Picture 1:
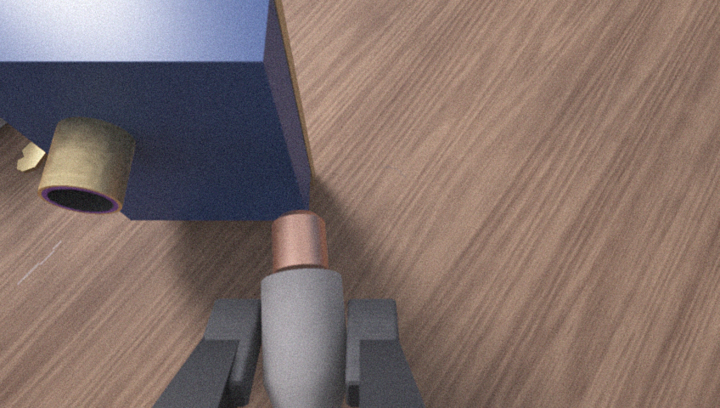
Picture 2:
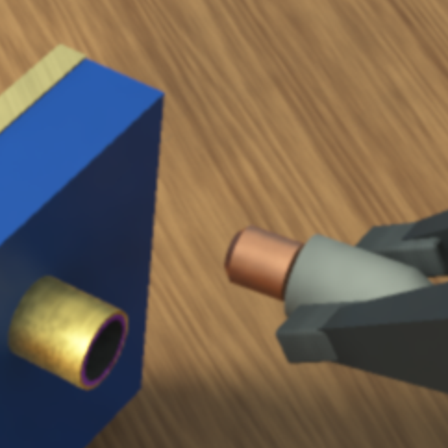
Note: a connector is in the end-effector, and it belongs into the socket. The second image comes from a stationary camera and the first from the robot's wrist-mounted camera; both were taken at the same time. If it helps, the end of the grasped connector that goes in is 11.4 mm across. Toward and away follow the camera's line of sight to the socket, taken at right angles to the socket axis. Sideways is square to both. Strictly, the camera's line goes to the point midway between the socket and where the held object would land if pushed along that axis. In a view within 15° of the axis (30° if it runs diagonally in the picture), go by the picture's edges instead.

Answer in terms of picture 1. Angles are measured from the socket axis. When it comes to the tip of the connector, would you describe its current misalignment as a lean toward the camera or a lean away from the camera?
Away
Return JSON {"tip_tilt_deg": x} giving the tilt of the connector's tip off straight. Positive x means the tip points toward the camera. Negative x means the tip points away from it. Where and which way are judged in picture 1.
{"tip_tilt_deg": -3}
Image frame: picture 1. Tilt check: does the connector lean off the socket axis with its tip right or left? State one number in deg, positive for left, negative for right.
5
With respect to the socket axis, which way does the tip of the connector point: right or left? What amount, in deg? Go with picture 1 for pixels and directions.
Left, 5 degrees
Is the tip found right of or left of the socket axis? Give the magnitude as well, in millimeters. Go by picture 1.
Right, 43 mm
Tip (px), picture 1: (298, 217)
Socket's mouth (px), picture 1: (81, 200)
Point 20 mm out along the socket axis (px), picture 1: (56, 300)
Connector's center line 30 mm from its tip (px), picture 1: (306, 362)
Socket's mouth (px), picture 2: (103, 350)
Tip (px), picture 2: (233, 251)
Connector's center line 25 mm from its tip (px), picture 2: (358, 295)
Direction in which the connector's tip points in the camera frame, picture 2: [-0.86, -0.34, 0.38]
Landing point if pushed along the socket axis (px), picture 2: (230, 249)
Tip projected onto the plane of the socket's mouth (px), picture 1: (298, 214)
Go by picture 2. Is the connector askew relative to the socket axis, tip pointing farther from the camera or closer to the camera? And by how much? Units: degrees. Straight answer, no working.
Closer, 3 degrees
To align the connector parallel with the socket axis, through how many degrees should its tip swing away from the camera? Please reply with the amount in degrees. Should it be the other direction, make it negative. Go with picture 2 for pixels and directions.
3
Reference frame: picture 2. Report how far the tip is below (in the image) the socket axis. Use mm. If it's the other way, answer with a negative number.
-26
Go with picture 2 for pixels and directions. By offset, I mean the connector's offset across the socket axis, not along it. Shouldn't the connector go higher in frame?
No
